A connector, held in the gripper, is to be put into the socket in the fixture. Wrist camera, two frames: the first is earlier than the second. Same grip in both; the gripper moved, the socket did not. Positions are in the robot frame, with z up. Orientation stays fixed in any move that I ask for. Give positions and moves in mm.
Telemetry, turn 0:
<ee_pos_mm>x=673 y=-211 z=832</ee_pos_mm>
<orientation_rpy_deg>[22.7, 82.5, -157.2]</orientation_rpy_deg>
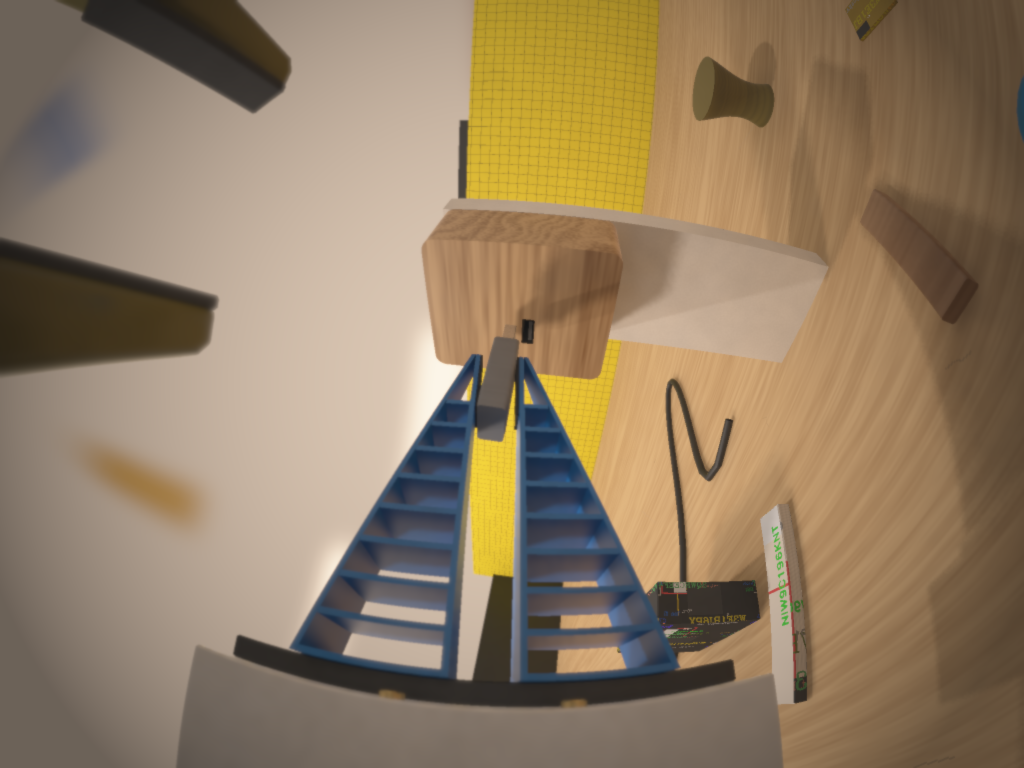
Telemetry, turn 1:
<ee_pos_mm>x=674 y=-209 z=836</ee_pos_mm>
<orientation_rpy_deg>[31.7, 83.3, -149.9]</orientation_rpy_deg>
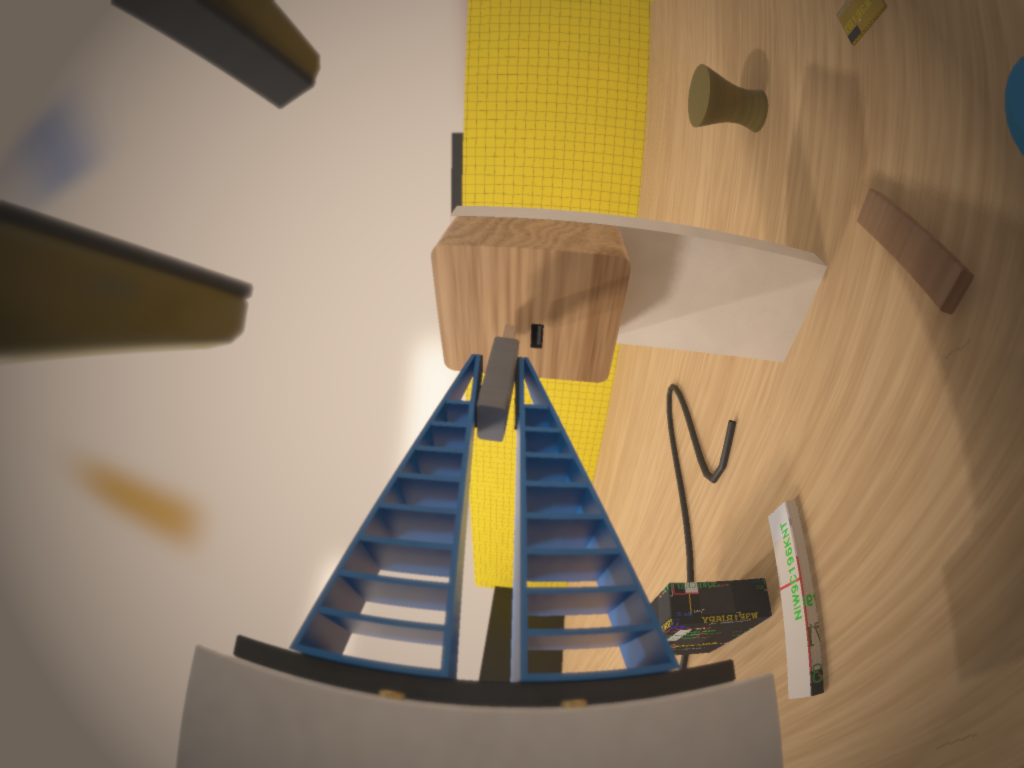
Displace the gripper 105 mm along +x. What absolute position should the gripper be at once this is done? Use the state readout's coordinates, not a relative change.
x=779 y=-209 z=836
